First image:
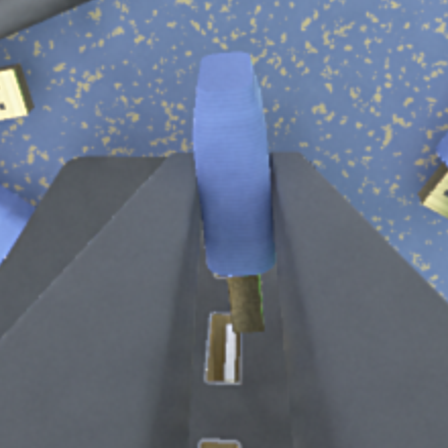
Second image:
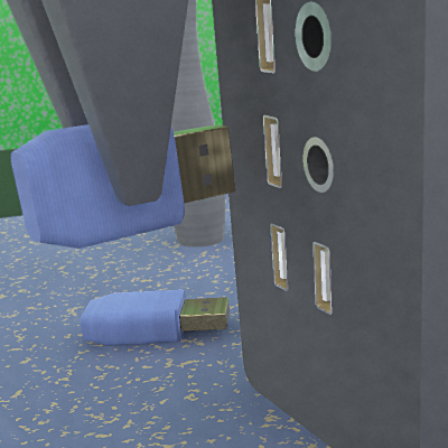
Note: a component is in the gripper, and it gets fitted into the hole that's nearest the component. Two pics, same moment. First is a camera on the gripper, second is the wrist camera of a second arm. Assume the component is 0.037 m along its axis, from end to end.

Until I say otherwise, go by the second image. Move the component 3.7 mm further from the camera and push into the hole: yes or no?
No. That move goes the wrong way. Tilt the component's back end 4° further from the camera, pivoting on its tip. Turn it 2° clockwise, as seen from its back end. Shift the component 3.7 mm nearer to the camera. Then guide it straight in.

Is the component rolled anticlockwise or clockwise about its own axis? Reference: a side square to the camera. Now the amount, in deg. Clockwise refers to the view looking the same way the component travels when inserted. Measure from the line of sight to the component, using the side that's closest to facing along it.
clockwise, 12°
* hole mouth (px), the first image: (224, 346)
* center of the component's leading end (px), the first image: (247, 301)
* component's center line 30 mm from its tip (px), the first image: (229, 118)
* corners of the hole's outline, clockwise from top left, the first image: (211, 314), (240, 314), (239, 382), (206, 381)
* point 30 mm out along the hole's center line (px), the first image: (219, 172)
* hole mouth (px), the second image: (272, 151)
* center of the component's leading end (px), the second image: (226, 158)
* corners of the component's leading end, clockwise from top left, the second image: (216, 124), (229, 126), (236, 192), (224, 188)
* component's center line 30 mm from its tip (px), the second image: (68, 189)
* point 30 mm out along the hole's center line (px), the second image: (116, 177)
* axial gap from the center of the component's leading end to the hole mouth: 7.8 mm
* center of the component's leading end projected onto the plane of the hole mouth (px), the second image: (263, 152)
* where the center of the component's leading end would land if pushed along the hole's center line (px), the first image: (248, 343)
